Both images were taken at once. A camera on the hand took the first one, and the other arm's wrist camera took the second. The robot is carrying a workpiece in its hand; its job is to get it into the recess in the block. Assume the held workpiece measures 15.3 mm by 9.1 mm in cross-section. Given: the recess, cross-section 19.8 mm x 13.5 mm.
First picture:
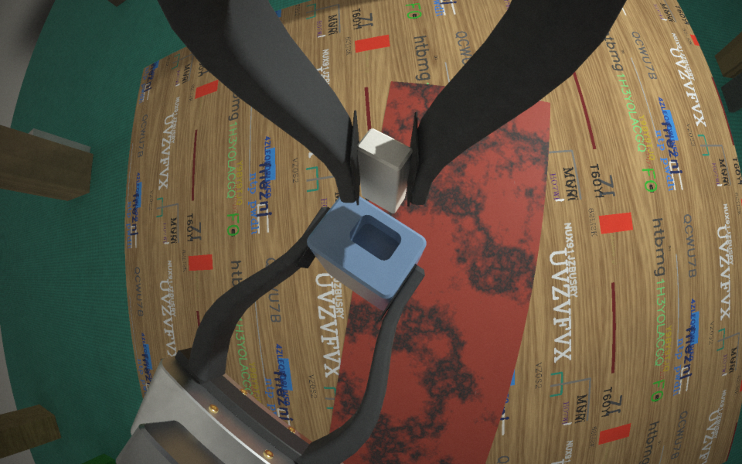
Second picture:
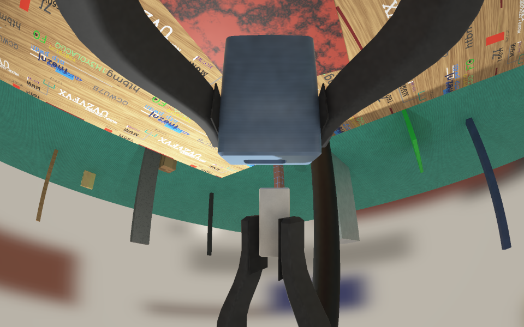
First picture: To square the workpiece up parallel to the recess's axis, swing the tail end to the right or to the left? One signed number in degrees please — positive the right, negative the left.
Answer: 0

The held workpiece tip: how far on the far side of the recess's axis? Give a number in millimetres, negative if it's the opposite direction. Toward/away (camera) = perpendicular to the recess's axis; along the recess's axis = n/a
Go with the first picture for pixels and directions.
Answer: 13.0

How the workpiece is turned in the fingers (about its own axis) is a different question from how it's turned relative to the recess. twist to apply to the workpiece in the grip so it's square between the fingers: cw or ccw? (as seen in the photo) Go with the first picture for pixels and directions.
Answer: ccw

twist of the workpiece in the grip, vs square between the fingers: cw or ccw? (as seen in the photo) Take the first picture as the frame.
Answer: cw

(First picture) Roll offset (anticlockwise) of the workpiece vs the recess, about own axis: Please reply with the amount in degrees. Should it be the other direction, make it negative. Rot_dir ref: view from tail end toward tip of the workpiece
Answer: 2

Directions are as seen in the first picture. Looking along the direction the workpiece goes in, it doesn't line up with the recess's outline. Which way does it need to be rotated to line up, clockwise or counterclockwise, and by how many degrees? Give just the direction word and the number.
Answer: clockwise 2
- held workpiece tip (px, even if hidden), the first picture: x=383, y=196
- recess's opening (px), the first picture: x=375, y=237
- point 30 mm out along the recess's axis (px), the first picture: x=374, y=209
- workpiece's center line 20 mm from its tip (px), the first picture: x=383, y=172
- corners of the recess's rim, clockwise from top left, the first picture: x=365, y=211, x=404, y=237, x=386, y=263, x=346, y=237
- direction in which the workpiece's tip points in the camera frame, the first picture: [-0.01, 0.33, 0.95]
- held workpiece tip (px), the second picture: x=274, y=187
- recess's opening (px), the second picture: x=265, y=161
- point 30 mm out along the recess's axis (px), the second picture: x=265, y=226
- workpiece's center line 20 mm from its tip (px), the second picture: x=274, y=226
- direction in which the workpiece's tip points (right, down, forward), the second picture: [0.00, -0.99, 0.15]
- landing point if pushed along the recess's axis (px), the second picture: x=274, y=165
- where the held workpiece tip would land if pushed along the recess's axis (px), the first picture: x=382, y=207

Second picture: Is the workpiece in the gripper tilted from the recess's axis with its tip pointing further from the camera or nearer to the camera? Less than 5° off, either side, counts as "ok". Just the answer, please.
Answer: ok

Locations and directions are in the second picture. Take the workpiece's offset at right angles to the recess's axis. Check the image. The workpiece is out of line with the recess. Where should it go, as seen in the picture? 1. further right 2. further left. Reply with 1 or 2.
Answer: 2
